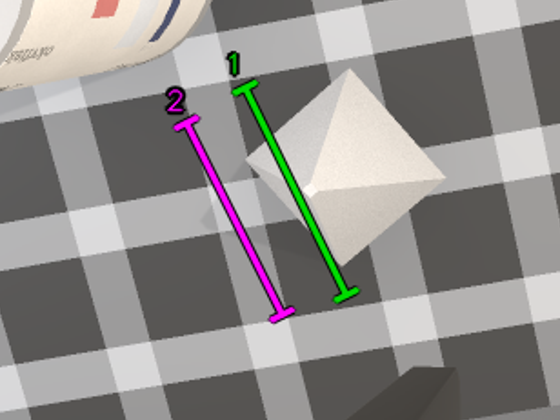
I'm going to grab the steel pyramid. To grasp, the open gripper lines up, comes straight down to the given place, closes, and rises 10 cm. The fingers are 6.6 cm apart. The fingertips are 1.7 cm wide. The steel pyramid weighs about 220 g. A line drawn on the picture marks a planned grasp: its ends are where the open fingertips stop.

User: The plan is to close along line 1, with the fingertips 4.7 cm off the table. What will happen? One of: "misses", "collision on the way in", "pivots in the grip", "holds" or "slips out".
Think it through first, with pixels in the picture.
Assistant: Open fingertips: (245, 87) and (346, 295)
Way in: clear.
Between the pads: nothing. They close 1.1 cm short of it.
Answer: misses
